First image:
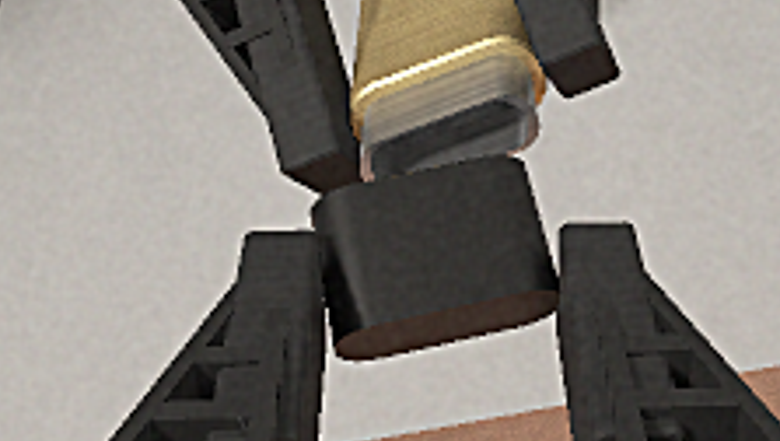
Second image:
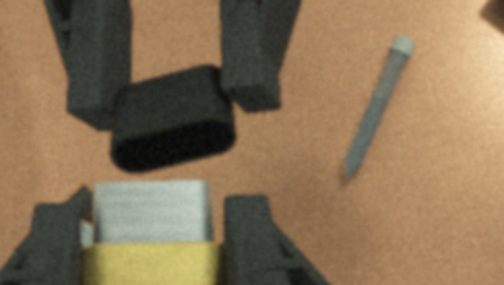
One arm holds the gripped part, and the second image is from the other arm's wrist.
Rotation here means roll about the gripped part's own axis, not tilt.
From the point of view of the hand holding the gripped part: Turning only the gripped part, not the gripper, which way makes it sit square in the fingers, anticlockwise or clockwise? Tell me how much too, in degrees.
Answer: clockwise, 1°
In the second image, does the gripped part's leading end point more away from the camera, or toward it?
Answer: toward
